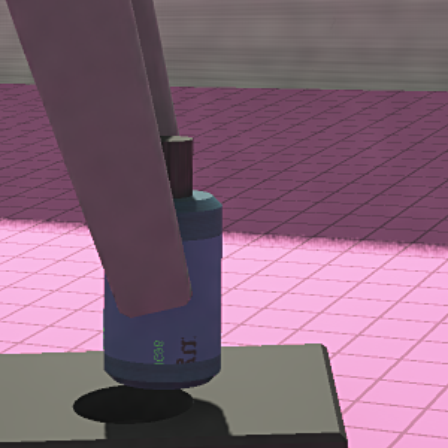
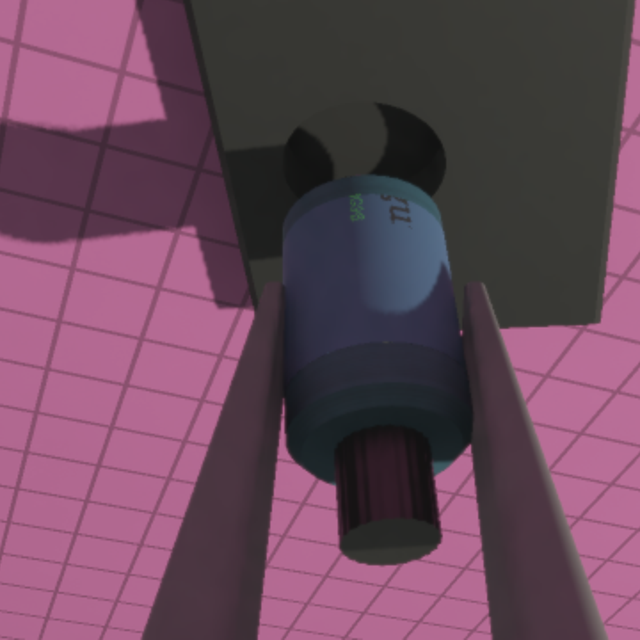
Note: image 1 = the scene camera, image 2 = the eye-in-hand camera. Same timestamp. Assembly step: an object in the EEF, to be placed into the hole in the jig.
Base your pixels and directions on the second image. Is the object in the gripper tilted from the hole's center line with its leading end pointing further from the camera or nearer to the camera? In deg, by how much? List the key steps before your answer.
If it were straight, the object would be seen about 46° from end-on
It's seen about 48° from end-on
Its tail end leans 48 - 46 = 2° further from the camera, so its leading end points nearer to the camera
Answer: 2° nearer
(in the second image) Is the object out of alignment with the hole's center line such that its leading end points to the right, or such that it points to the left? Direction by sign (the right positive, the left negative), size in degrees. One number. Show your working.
Leading end at (361, 221)
50 mm back along its center line: (389, 531)
If it were straight, that would be at (357, 523)
The difference has a component of 32.8 px to the right
At about 8.31 px/mm, that's 32.8 / 8.31 = 3.9 mm
Its tail end leans asin(3.9 / 50) = 4° that way, so its leading end points to the left
Answer: -4
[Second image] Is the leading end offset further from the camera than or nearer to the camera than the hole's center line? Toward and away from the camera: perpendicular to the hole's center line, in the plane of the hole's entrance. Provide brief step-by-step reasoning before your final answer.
The second image: leading end at (361, 221), hole at (364, 165)
The first image: leading end at (161, 377), hole at (133, 403)
Let g be the gap along the axis, d the offset away from the second image's camera, and s the offset to the right in the second image
s ≈ -0.3 mm
In the second image it looks 8.8 mm out along the axis: 0.68 g + 0.74 d = 8.8
In the first image it looks 5.2 mm out along the axis: 0.95 g - 0.05 d + 0.32 s = 5.2
Solving: g = 5.9 mm, d = 6.5 mm
Answer: further
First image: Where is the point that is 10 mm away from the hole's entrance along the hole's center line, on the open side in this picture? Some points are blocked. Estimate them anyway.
(130, 358)
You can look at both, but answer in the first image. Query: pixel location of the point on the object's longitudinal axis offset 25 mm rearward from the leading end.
(162, 262)
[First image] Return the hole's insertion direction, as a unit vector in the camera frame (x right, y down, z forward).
[0.06, 0.98, 0.19]
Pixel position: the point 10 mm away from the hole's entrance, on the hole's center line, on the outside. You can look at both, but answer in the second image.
(363, 210)
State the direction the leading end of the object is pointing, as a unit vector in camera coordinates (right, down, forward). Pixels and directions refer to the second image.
[-0.08, -0.66, 0.75]
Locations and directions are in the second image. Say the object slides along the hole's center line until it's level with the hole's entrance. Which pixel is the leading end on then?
(361, 195)
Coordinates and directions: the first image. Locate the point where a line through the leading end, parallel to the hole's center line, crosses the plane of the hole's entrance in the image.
(163, 403)
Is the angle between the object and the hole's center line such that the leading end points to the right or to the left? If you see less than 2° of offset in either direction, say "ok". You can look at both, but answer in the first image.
left
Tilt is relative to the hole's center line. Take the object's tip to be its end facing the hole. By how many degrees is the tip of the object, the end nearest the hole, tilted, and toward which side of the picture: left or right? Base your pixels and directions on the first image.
3° to the left
